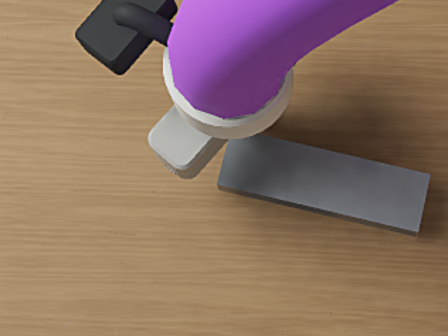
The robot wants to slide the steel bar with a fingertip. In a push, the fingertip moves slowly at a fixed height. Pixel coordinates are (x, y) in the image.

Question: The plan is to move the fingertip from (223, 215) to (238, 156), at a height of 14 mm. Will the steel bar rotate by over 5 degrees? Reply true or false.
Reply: true
